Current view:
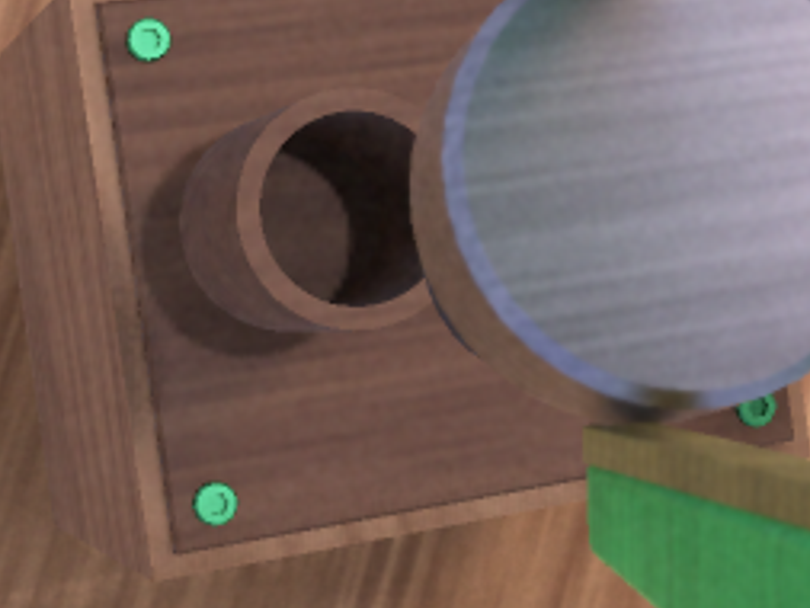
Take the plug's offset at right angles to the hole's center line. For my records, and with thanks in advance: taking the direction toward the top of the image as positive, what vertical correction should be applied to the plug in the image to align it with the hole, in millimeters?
+8.0 mm
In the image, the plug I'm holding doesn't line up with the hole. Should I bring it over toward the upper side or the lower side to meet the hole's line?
upper
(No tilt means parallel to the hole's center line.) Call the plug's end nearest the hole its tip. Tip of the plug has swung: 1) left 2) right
2
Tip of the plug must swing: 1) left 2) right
1
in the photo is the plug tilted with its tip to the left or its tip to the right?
right
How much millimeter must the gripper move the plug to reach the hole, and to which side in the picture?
8.7 mm to the right
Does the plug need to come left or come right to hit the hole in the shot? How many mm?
Right, 8.7 mm
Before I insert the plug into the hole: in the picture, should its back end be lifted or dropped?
Dropped
